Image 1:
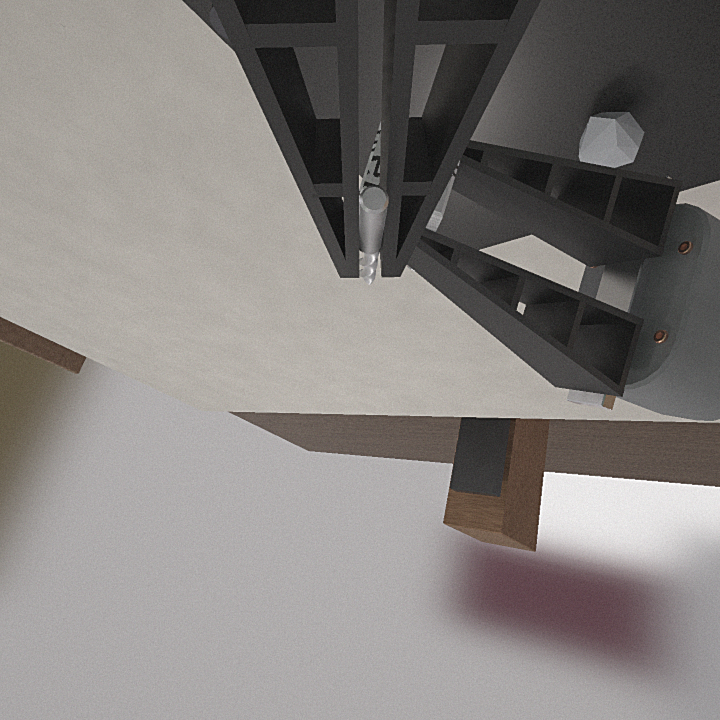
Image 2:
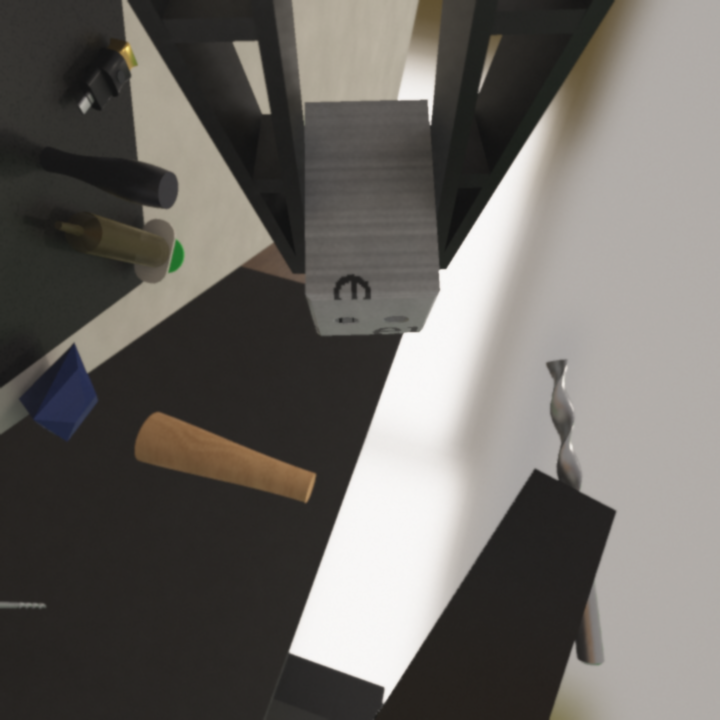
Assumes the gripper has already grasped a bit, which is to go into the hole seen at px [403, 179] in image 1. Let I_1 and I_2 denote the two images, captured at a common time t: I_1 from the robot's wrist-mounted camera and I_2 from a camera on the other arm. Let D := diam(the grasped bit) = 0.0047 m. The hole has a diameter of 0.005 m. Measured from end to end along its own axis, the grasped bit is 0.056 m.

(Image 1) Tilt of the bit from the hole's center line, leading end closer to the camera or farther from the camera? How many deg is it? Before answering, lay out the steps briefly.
If it were straight, the bit would be seen about 13° from end-on
It's seen about 13° from end-on
Its tail end leans 13 - 13 = 0°
Final answer: 0°

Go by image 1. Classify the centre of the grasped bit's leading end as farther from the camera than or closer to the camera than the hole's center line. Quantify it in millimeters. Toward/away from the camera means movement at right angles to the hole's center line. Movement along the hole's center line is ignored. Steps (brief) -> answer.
Image 1: leading end at (366, 276), hole at (403, 179)
Image 2: leading end at (556, 361), hole at (395, 319)
Let g be the gap along the axis, d the offset away from image 1's camera, and s the offset to the right in image 1
s ≈ -5.3 mm
In image 1 it looks -26.2 mm out along the axis: 0.4 g + 0.92 d + 0.04 s = -26.2
In image 2 it looks 10.2 mm out along the axis: 0.96 g + 0.01 d - 0.29 s = 10.2
Solving: g = 9.4 mm, d = -32.3 mm
Final answer: closer, 32.3 mm
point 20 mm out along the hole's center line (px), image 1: (411, 146)
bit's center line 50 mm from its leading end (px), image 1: (372, 212)
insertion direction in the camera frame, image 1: [0.00, 0.06, 1.00]
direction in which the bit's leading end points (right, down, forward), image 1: [0.00, 0.06, 1.00]
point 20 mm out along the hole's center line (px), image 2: (400, 416)
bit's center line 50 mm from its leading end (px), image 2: (586, 625)
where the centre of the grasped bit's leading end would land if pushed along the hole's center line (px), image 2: (551, 317)
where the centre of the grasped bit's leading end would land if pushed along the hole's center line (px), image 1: (366, 283)
